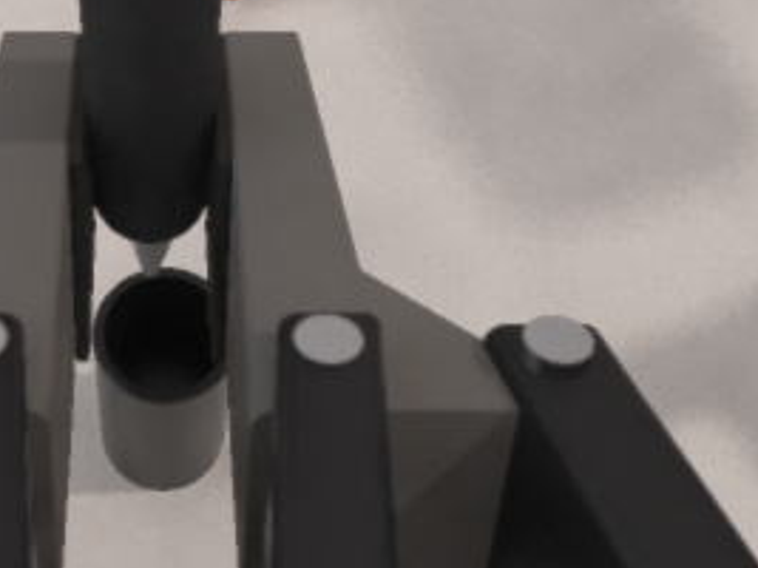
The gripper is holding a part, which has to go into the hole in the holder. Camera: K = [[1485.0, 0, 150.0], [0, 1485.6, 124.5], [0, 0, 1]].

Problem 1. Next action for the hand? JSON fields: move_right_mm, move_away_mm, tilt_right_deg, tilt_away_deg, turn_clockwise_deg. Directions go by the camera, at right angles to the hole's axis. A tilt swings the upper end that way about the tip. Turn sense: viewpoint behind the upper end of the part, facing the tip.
{"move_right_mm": 1.6, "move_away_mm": -1.6, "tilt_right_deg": 0, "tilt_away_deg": 0, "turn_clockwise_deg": 0}
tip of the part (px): (150, 270)
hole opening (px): (164, 332)
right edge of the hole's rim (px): (226, 333)
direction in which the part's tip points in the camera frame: [0.00, 0.48, 0.88]
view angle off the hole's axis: 21 deg
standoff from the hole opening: 14.0 mm
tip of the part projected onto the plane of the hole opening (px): (150, 319)
